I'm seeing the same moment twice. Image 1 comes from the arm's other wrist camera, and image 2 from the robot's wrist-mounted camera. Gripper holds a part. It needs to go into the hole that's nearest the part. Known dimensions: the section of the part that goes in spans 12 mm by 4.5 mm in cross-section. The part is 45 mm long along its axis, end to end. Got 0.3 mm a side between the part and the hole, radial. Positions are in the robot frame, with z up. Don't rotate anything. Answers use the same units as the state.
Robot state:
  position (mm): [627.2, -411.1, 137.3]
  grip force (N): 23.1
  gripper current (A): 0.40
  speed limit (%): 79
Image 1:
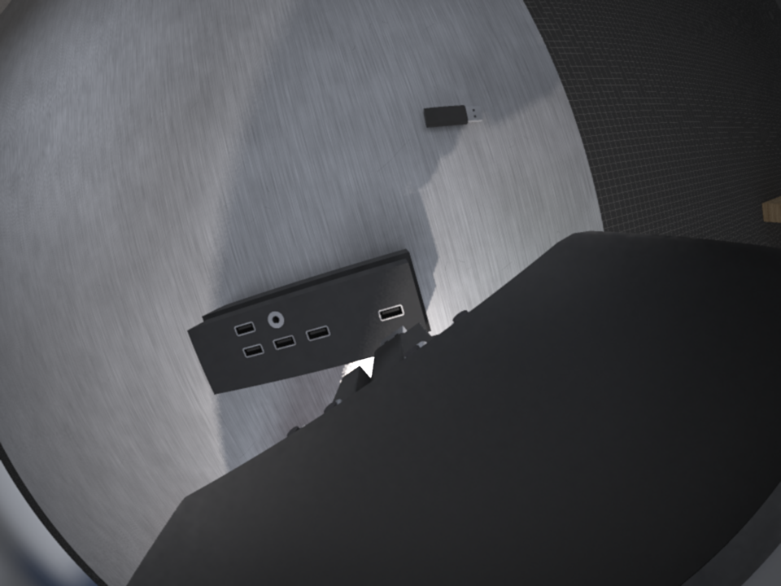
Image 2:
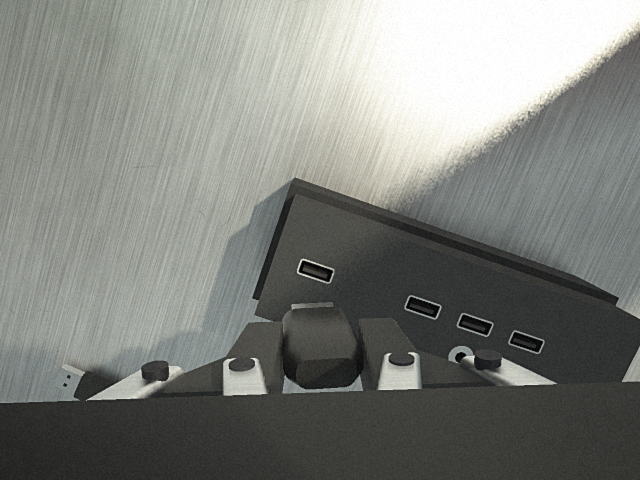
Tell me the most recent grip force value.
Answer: 23.1 N

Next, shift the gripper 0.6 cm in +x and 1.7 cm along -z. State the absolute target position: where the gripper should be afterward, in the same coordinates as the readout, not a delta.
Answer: [633.2, -411.1, 120.3]
